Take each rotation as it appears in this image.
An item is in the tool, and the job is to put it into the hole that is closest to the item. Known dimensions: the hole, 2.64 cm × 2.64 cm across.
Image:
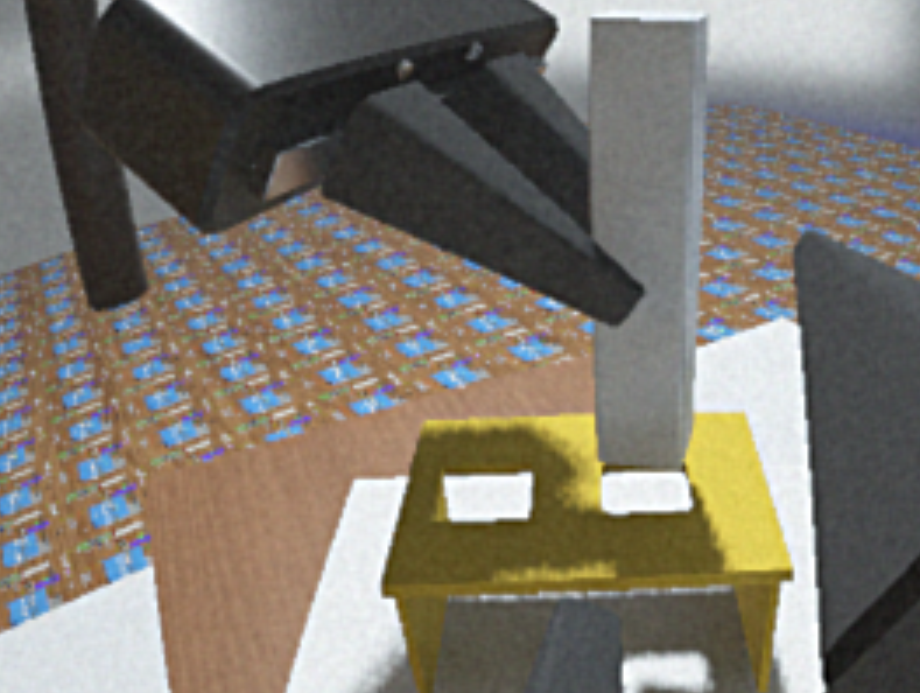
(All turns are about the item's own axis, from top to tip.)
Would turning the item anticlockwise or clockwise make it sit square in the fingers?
Clockwise

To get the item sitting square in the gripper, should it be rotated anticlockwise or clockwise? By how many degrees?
Clockwise, 9.4°
